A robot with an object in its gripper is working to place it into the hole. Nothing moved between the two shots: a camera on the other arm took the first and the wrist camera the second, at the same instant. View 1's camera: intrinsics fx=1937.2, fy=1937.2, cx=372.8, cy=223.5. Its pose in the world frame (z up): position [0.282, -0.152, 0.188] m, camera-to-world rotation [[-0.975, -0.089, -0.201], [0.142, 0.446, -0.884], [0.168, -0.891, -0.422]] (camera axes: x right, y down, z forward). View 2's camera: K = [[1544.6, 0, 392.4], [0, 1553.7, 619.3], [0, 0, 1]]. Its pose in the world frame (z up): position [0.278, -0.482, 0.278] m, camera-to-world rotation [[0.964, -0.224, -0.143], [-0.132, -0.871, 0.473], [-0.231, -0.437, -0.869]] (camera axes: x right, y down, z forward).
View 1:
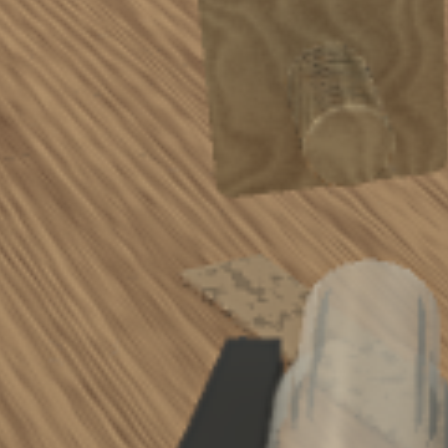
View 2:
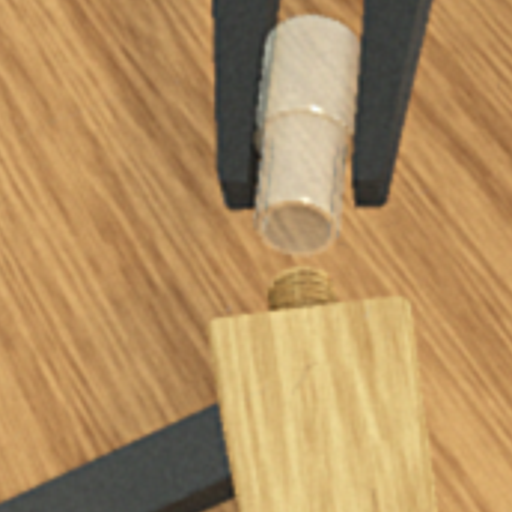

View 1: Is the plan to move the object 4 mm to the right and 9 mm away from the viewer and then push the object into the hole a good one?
No. Tilt the object's rear end 12° to the right and 3° away from the viewer, pivoting on its tip. Then make that move, and push it straight in.
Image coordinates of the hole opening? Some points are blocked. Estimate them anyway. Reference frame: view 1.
(371, 318)
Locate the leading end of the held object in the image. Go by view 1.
(349, 147)
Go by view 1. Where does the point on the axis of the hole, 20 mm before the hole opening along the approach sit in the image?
(378, 225)
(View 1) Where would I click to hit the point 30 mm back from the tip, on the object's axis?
(310, 29)
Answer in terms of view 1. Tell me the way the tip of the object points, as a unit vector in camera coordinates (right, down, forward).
[0.16, 0.50, -0.85]
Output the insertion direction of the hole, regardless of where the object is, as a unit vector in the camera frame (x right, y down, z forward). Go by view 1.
[-0.04, 0.45, -0.89]
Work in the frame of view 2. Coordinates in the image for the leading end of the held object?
(300, 290)
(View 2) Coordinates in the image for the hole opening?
(296, 228)
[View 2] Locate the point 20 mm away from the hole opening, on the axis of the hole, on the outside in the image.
(286, 332)
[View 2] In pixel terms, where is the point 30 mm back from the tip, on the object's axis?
(326, 454)
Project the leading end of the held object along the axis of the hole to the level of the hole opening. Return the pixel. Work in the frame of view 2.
(310, 185)
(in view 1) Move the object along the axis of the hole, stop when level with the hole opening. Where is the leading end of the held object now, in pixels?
(339, 234)
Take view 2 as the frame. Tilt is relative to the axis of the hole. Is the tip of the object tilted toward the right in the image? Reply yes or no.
no
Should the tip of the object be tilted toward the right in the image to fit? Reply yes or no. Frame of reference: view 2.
yes
